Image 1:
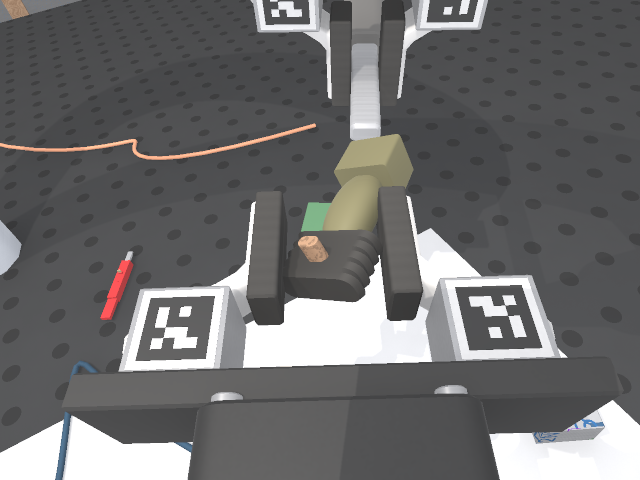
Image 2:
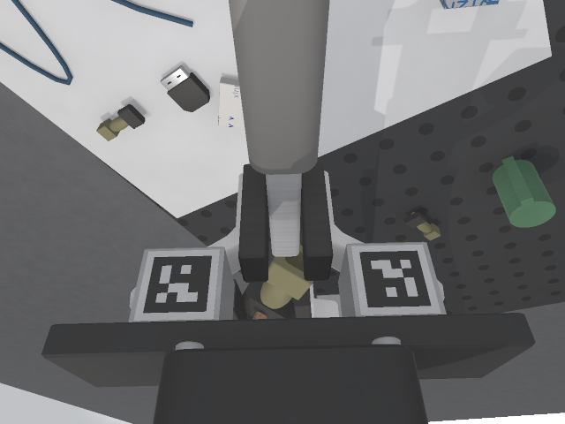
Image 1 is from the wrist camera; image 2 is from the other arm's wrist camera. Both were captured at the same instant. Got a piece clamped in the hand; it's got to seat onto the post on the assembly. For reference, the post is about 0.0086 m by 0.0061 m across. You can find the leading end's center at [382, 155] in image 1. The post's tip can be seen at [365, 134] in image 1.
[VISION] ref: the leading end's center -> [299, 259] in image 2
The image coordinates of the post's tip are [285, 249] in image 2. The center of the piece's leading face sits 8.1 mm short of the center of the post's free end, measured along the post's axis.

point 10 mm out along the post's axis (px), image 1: [365, 159]
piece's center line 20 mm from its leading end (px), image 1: [356, 207]
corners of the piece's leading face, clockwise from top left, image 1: [349, 140], [399, 132], [414, 170], [366, 175]
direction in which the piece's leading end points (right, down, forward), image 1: [0.39, -0.72, 0.57]
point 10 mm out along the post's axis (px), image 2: [285, 264]
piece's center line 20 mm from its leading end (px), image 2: [280, 286]
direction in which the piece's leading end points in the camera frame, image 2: [0.32, -0.59, -0.74]
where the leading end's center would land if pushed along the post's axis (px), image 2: [299, 247]
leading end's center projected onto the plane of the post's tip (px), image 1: [381, 135]
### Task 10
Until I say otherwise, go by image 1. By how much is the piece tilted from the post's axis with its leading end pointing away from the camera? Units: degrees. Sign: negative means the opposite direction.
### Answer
3
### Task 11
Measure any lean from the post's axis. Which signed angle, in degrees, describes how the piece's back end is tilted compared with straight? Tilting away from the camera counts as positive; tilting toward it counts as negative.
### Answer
-3°
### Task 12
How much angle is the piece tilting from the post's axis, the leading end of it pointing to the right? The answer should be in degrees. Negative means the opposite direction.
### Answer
19
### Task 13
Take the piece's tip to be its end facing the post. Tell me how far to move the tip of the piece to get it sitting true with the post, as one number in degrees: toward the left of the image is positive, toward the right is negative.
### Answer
19°
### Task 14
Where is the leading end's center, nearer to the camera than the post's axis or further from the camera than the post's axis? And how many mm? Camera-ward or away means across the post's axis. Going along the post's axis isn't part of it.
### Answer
further, 0.8 mm
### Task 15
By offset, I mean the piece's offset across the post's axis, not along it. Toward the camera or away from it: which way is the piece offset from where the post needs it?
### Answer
Away
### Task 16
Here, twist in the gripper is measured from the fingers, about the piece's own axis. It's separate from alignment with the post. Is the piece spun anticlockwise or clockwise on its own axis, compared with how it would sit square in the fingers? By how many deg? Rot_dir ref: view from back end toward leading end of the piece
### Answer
anticlockwise, 25 degrees
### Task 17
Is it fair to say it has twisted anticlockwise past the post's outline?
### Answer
Yes
